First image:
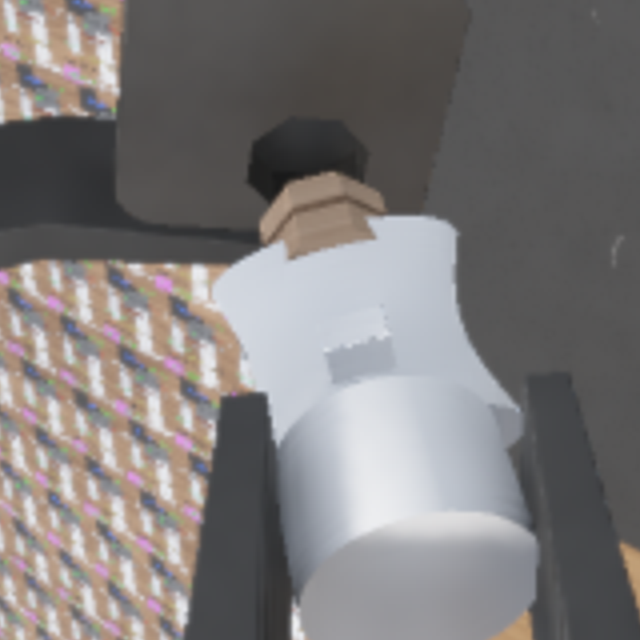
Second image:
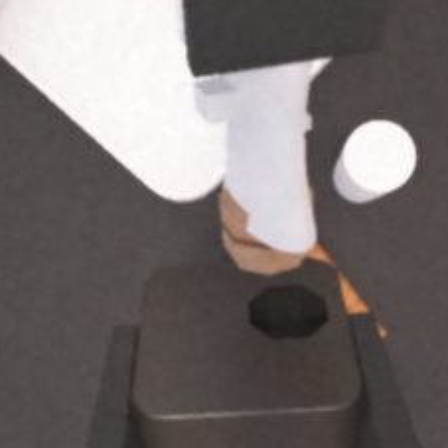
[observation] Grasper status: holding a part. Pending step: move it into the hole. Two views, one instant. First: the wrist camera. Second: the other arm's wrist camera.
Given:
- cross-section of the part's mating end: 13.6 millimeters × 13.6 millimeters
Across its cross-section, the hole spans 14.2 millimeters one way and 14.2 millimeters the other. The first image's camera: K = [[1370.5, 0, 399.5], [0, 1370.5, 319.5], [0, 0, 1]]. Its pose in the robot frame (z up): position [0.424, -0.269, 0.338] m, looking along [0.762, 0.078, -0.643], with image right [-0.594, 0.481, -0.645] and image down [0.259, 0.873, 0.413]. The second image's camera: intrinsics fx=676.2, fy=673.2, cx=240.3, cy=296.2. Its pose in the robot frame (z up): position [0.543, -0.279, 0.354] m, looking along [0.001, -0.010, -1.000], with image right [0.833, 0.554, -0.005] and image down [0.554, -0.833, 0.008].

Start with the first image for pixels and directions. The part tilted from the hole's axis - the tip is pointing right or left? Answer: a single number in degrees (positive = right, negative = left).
-4.6
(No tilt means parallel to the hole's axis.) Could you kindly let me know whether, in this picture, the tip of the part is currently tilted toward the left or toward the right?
The tip is tilted toward the left.
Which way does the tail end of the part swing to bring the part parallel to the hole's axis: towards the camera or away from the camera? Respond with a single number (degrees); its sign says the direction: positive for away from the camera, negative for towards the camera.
0.2
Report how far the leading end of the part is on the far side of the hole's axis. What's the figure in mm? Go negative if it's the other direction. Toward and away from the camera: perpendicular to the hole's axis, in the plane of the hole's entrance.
-3.1
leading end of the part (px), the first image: (322, 218)
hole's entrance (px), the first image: (307, 167)
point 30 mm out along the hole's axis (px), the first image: (330, 339)
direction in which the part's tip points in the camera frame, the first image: [-0.21, -0.67, 0.72]
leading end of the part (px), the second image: (268, 251)
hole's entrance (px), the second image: (287, 311)
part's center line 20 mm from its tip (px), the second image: (263, 140)
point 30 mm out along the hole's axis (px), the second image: (288, 166)
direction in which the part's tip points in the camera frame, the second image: [0.07, 0.79, 0.61]
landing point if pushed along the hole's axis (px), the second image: (270, 311)
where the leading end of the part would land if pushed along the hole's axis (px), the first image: (312, 145)
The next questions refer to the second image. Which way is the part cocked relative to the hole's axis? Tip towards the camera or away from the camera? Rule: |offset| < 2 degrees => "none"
towards
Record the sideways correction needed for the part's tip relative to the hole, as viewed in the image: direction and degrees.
Left, 1.6°
